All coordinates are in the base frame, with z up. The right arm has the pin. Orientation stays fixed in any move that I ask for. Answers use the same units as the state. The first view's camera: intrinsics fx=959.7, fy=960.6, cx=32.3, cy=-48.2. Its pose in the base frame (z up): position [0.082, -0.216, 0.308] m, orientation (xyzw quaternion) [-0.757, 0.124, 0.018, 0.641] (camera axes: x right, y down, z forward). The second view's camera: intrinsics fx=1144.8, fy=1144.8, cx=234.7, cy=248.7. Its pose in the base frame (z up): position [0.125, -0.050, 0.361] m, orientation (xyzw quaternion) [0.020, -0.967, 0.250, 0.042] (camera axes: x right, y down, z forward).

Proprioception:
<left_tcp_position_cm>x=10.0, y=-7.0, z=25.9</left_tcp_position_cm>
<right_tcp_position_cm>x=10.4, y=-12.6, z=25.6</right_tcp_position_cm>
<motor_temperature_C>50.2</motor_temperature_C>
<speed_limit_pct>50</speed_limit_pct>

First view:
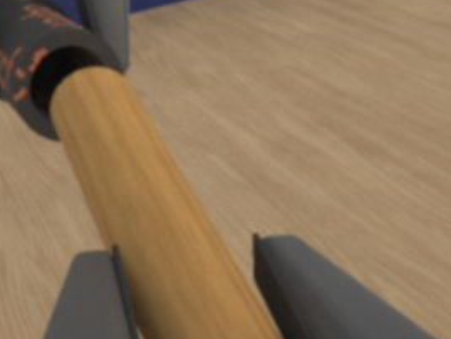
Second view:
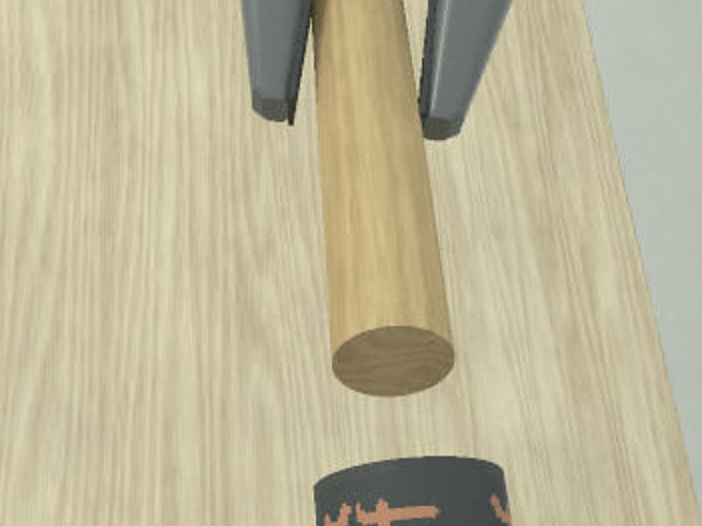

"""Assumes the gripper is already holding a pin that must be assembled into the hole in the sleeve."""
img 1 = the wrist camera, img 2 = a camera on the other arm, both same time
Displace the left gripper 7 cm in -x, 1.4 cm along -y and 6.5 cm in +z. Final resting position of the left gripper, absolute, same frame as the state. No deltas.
x=3.0, y=-8.4, z=32.4

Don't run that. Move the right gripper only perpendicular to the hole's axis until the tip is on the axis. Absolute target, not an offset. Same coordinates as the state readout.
x=10.4, y=-12.6, z=25.6
